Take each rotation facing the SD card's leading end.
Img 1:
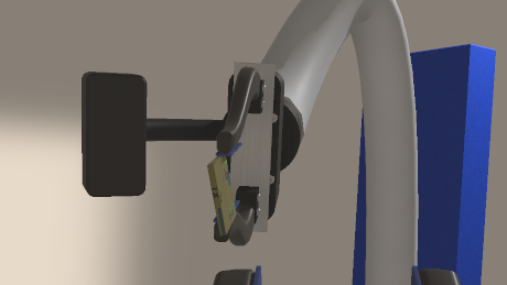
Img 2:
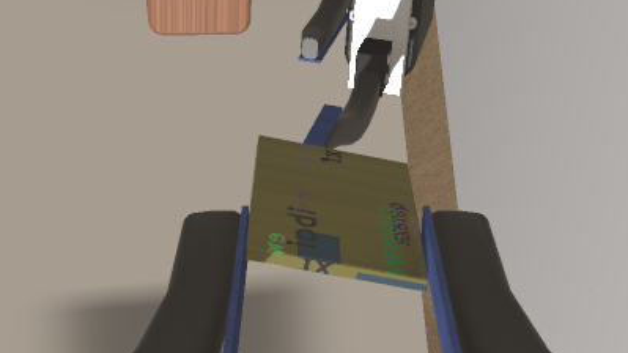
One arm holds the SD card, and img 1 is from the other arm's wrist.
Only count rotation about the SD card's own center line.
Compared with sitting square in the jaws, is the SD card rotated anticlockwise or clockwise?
Anticlockwise

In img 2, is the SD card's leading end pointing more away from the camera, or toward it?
Away

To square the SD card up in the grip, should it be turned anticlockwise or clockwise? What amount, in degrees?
Clockwise, 12.1°
